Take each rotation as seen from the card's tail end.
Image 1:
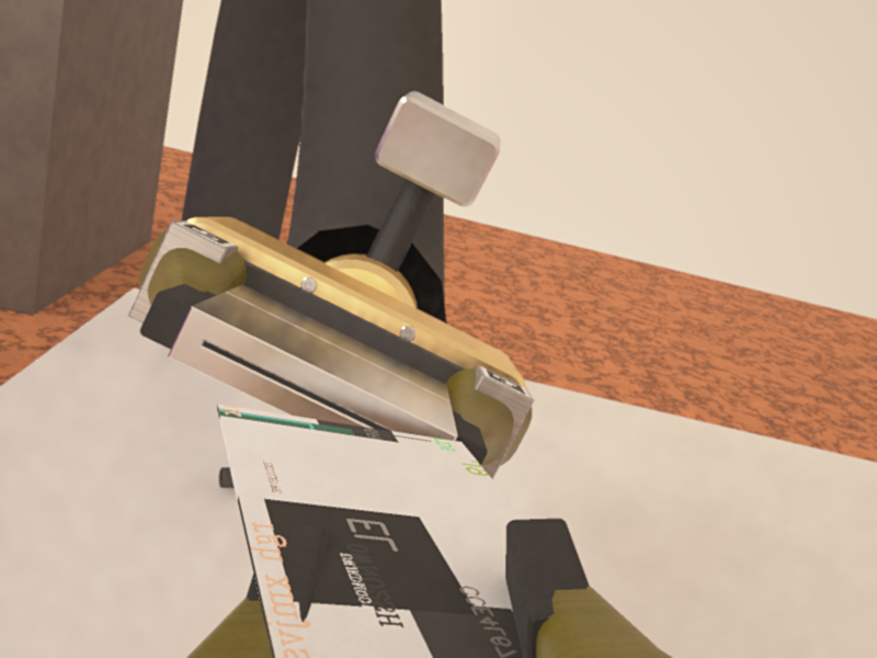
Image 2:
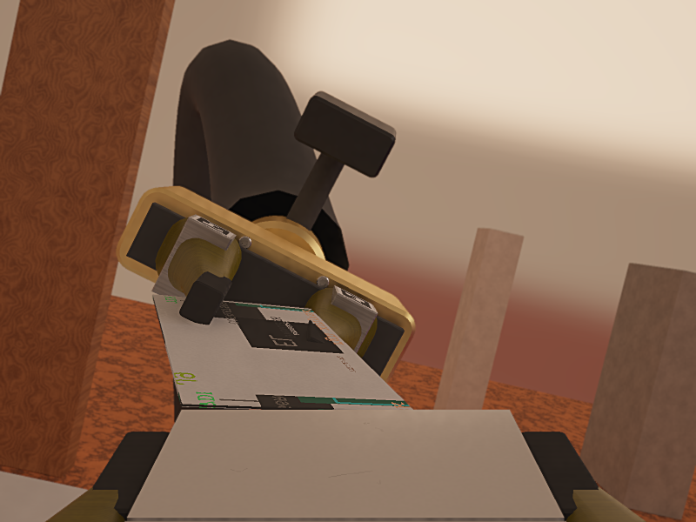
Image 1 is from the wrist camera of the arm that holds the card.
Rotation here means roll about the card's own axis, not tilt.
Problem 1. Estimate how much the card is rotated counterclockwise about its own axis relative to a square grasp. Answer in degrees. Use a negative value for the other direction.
-18

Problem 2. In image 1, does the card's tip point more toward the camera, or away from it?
Away

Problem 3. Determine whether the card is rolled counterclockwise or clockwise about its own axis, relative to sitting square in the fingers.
Clockwise
